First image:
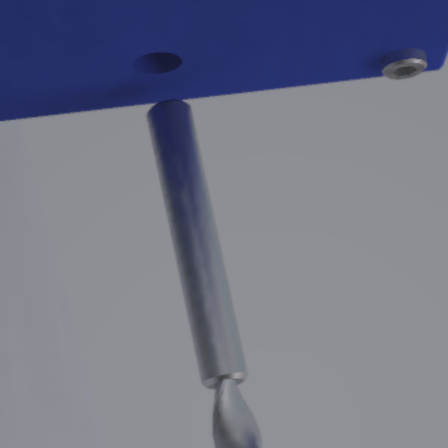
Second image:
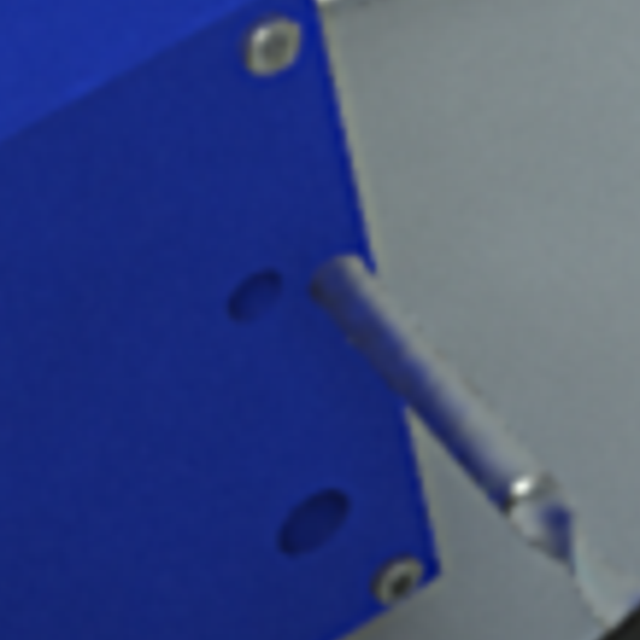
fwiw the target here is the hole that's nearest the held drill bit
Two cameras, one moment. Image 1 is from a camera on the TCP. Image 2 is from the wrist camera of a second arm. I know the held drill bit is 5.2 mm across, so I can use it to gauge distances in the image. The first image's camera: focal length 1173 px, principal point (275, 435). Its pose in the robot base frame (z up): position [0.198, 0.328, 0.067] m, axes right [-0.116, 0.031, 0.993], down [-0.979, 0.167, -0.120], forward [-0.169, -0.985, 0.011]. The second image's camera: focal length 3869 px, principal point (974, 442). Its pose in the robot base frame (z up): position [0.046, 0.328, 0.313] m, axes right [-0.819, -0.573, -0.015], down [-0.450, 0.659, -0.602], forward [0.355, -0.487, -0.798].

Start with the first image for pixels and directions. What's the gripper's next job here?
Tilt the held drill bit's back end 5° to the left and 4° further from the camera, pivoting on its leading end. Shift the held drill bit 0.7 mm to the left and 6.2 mm nearer to the camera. Then guide it straight in.
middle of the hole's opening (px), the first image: (156, 63)
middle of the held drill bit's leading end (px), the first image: (167, 108)
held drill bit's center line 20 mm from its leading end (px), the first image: (202, 274)
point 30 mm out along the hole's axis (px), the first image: (188, 334)
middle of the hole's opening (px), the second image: (255, 297)
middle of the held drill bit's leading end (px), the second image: (333, 276)
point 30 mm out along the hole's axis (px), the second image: (460, 513)
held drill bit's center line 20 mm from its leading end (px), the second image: (453, 411)
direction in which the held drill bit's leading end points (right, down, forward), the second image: [-0.59, -0.58, 0.56]
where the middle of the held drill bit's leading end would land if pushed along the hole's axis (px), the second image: (315, 258)
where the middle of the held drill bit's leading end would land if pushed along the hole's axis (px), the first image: (165, 85)
